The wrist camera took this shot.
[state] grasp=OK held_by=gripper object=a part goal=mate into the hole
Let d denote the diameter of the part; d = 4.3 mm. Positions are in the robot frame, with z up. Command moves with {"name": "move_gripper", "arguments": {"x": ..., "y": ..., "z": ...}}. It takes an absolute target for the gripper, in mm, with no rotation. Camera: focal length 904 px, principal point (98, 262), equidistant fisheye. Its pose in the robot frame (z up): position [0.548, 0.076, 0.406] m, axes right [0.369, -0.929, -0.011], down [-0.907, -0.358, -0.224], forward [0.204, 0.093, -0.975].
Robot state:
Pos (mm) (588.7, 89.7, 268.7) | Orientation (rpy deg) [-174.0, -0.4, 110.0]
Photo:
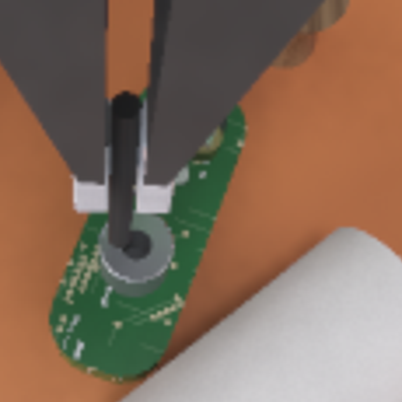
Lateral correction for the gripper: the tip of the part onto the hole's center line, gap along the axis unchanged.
{"name": "move_gripper", "arguments": {"x": 589.7, "y": 86.4, "z": 268.7}}
